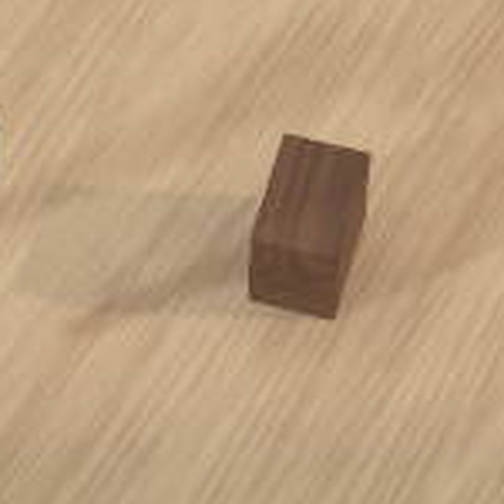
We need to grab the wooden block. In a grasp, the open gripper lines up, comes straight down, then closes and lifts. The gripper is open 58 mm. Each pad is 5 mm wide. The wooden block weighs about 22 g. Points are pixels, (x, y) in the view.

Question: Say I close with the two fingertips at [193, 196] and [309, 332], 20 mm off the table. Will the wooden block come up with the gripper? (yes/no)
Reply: no
